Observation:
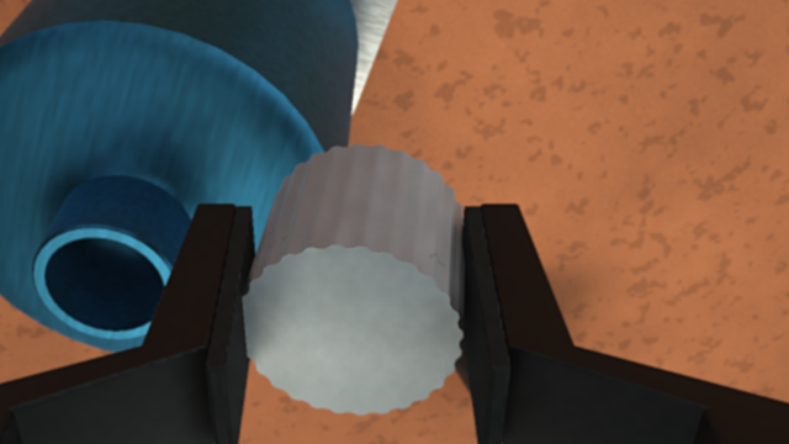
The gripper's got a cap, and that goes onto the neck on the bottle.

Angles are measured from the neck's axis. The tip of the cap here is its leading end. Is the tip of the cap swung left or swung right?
It's swung right.
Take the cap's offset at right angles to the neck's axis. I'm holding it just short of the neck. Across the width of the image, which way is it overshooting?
To the right.
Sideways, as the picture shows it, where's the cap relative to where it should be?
Too far right
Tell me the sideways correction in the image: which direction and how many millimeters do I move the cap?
Left, 30.3 mm
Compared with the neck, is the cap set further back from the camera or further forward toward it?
Further forward
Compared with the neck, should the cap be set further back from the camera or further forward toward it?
Further back
